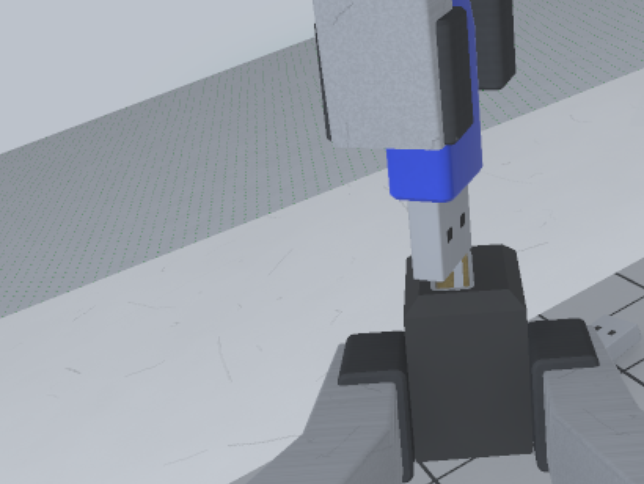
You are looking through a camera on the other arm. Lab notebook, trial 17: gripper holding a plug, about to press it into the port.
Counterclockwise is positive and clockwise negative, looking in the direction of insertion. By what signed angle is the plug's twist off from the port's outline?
-21°
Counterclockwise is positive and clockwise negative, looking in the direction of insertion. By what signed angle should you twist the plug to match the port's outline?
+21°
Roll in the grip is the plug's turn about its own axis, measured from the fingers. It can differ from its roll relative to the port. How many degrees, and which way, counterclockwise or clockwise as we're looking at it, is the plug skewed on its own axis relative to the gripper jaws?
4 degrees clockwise
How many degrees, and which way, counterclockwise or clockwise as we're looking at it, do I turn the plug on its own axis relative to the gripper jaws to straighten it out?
4 degrees counterclockwise
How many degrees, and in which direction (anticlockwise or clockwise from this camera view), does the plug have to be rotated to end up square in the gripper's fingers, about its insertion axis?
4°, anticlockwise
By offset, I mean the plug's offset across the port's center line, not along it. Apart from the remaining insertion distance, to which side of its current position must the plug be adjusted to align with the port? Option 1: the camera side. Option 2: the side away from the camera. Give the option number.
2
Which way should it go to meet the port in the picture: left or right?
Right
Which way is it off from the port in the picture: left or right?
Left
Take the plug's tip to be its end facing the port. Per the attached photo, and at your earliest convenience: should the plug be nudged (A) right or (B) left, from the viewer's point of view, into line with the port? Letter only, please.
A
